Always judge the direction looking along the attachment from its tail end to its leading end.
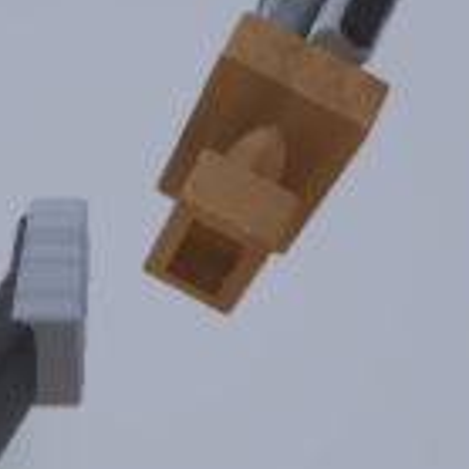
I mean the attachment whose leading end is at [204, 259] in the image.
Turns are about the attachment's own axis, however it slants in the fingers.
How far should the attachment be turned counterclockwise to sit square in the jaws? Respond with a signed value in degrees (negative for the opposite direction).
19
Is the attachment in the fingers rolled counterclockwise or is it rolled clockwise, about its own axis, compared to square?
Clockwise
